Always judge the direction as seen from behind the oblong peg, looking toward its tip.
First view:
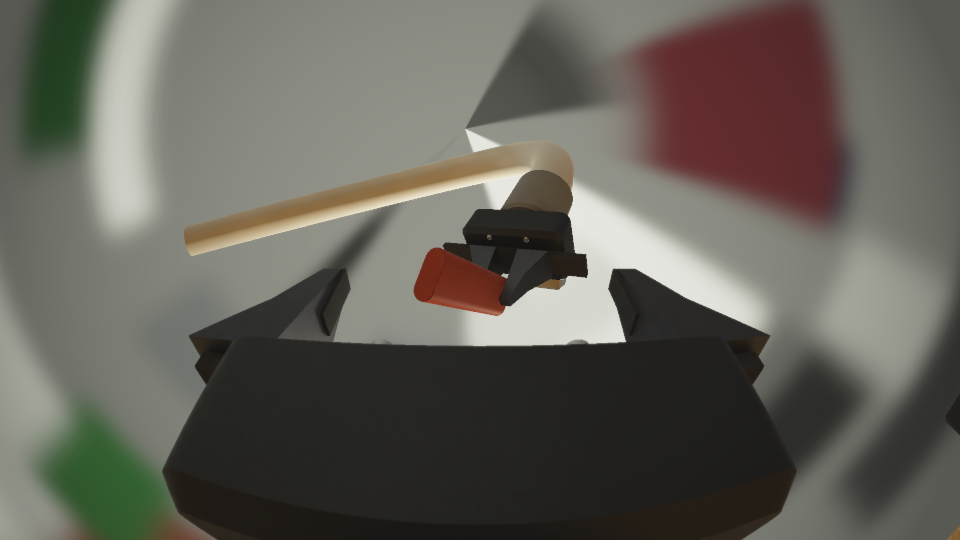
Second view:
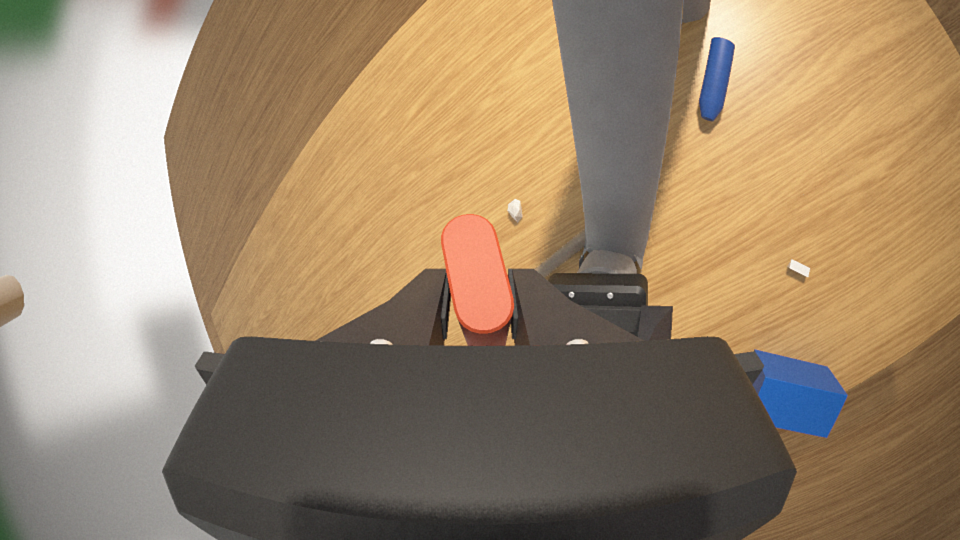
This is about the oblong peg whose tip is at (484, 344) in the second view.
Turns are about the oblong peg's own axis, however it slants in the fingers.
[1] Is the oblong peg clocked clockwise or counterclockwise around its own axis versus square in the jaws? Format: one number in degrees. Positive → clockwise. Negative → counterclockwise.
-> -12
